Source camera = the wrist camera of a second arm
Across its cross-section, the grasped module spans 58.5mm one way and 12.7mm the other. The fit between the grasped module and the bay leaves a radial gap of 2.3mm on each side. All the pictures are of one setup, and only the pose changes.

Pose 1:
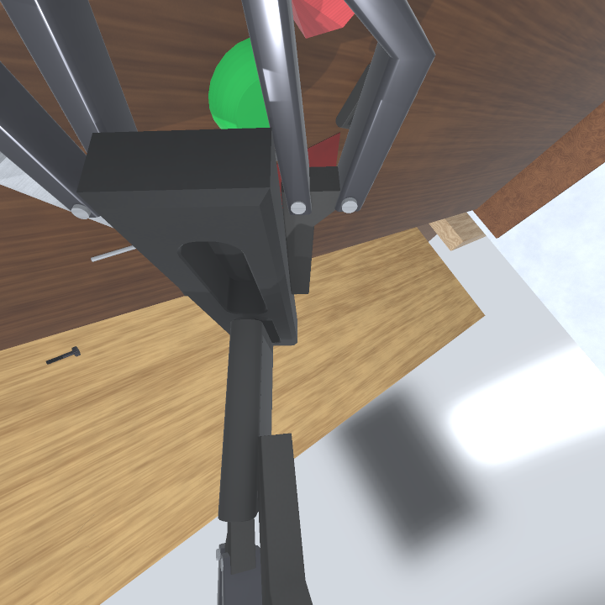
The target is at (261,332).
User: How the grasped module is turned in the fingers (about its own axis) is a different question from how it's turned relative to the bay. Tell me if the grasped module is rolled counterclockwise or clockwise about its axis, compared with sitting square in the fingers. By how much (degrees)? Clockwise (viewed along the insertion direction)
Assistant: counterclockwise, 22°

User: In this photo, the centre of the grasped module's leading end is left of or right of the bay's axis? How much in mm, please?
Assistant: left, 2.8 mm

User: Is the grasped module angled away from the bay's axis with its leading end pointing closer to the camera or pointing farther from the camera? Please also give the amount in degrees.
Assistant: 0°
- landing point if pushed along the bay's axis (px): (256,321)
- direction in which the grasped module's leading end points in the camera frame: [-0.01, -0.95, 0.32]
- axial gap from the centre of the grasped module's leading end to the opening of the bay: 7.1 mm

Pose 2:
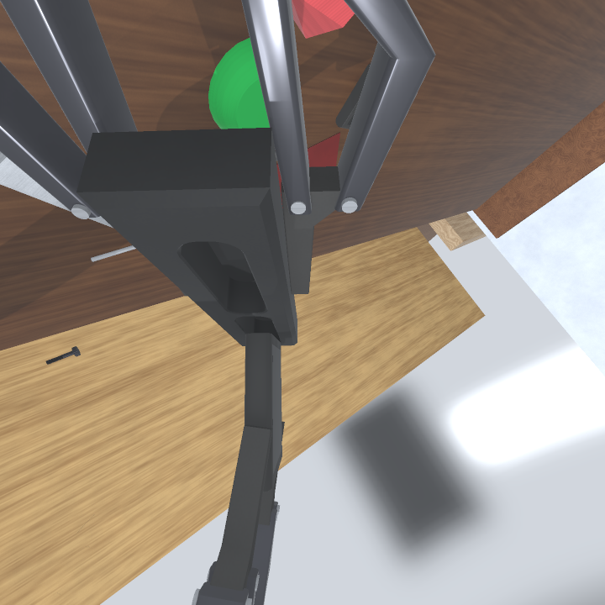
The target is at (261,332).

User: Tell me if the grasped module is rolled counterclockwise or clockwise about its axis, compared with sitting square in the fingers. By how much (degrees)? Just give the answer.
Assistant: 0°

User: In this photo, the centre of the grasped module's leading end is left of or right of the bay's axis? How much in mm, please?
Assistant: right, 2.6 mm

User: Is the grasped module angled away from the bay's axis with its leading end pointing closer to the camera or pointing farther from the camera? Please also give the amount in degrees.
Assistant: closer, 6°
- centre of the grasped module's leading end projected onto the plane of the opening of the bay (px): (265,332)
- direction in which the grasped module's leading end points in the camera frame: [-0.03, -0.98, 0.21]
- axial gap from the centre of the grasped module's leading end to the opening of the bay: 3.5 mm

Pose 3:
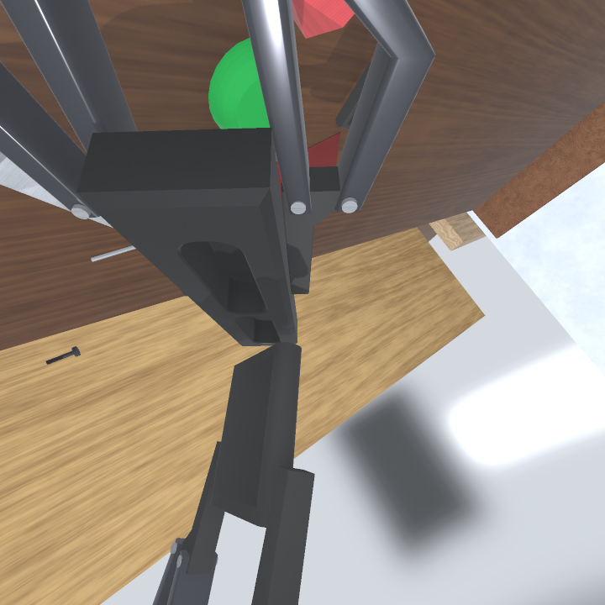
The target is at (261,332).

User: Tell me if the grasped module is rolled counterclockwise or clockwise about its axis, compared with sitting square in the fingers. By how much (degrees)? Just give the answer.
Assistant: counterclockwise, 1°

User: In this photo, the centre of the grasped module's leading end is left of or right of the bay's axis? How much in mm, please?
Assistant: right, 2.1 mm

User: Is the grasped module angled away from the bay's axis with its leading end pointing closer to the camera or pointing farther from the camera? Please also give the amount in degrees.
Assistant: farther, 8°
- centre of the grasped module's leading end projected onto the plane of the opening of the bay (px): (265,329)
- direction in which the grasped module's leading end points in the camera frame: [0.07, -0.89, 0.46]
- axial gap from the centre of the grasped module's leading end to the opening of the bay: 15.5 mm

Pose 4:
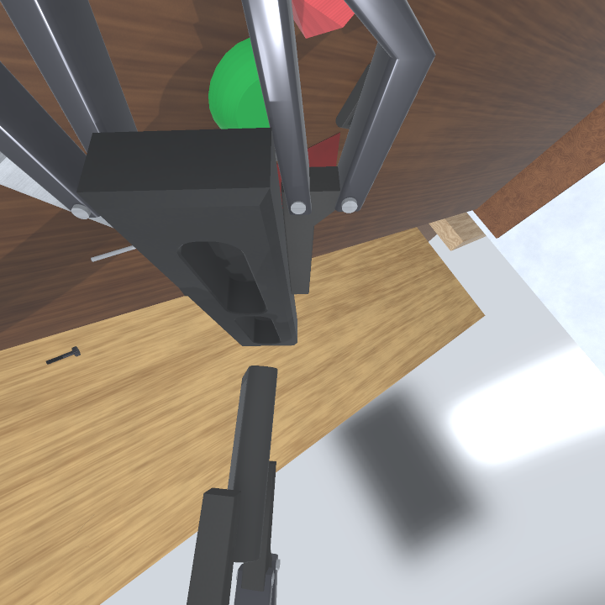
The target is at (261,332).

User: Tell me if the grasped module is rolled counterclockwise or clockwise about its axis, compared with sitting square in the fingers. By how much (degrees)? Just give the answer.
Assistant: clockwise, 21°

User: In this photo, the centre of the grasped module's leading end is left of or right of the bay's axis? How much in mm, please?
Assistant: left, 1.1 mm

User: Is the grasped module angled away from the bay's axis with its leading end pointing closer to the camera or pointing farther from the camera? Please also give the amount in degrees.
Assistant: farther, 1°
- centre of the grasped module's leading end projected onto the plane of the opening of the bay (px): (259,328)
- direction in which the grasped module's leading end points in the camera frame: [0.07, -0.94, 0.34]
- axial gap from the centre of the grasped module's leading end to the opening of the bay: 23.6 mm

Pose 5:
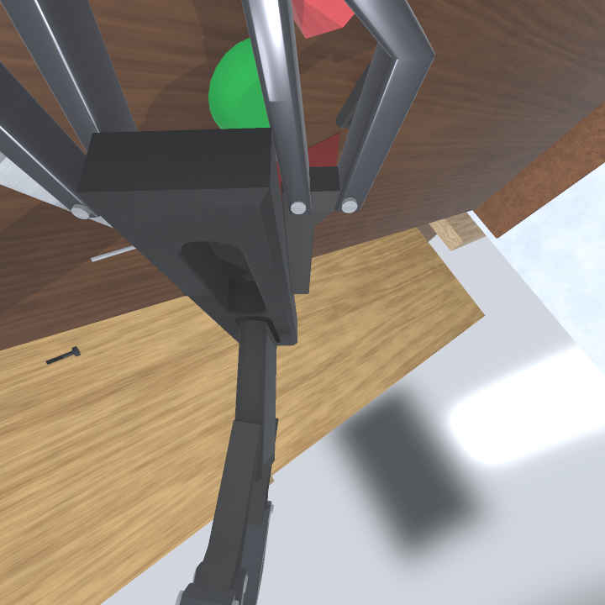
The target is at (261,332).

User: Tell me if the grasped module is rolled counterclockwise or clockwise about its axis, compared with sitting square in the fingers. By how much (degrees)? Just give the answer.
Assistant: 0°

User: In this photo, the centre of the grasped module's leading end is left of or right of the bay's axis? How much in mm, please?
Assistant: 0.0 mm

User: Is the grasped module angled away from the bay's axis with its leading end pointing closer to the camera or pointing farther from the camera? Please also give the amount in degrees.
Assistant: 0°
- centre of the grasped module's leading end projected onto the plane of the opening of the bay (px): (261,332)
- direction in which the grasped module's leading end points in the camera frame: [-0.01, -0.95, 0.32]
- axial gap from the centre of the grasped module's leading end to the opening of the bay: 0.9 mm

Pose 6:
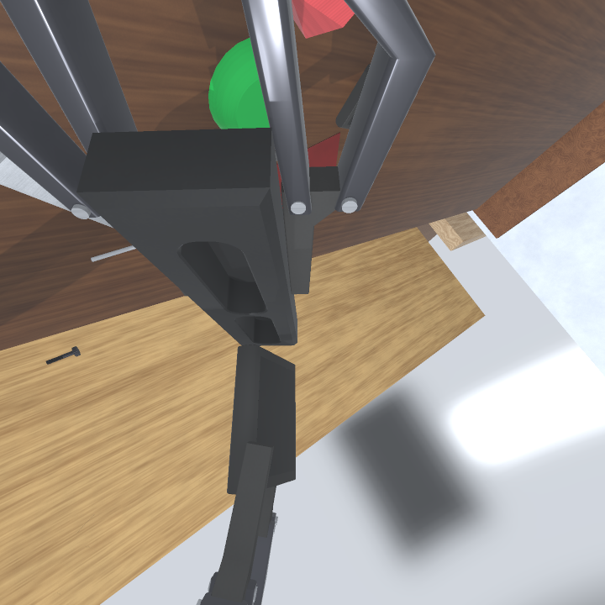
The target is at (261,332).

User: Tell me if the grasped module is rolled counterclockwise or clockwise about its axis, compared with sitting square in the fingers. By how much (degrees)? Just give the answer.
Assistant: counterclockwise, 20°

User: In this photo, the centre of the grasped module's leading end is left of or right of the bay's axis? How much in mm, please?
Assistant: right, 5.4 mm

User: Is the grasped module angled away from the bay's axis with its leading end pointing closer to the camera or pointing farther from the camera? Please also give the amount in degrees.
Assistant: farther, 5°
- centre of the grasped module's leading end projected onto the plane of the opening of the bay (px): (270,339)
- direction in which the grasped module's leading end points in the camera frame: [-0.01, -0.92, 0.40]
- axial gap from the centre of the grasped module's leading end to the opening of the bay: 10.9 mm

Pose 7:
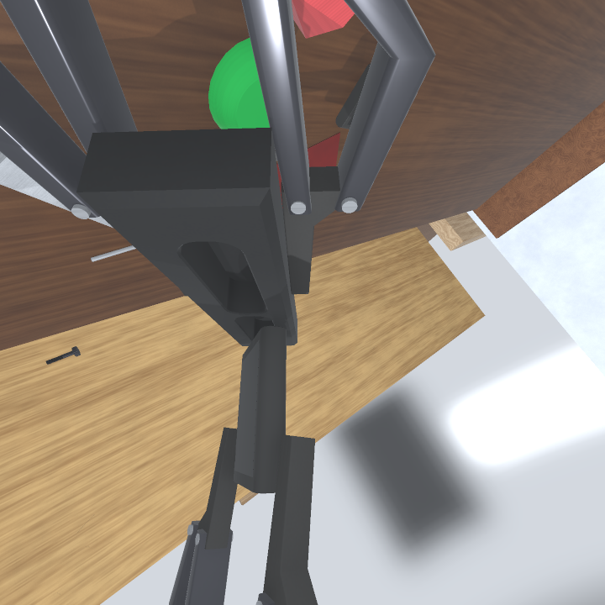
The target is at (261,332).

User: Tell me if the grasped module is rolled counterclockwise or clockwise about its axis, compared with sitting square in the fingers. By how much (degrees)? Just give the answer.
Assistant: counterclockwise, 14°

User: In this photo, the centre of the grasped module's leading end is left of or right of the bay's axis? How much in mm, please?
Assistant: right, 0.7 mm

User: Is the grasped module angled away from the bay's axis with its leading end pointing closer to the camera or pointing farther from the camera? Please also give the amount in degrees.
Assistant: farther, 6°
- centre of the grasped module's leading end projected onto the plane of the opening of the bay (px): (262,332)
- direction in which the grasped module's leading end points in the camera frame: [-0.01, -0.91, 0.42]
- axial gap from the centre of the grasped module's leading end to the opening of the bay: 6.7 mm

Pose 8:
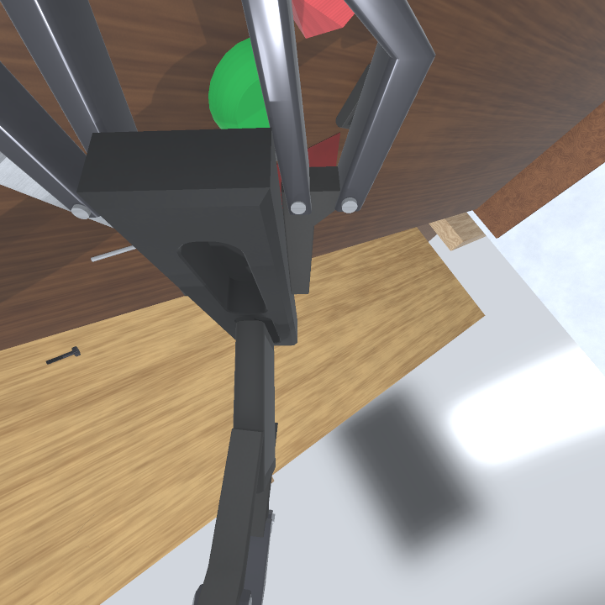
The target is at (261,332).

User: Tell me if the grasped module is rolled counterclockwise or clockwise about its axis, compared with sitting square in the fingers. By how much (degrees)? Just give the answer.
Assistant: 0°

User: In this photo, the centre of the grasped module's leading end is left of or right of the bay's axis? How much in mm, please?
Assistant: left, 1.7 mm

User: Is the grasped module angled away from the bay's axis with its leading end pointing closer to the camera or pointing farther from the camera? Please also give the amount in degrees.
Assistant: 0°
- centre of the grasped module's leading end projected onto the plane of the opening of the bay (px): (258,328)
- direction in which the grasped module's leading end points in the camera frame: [-0.04, -0.95, 0.32]
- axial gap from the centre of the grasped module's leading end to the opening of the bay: 3.4 mm
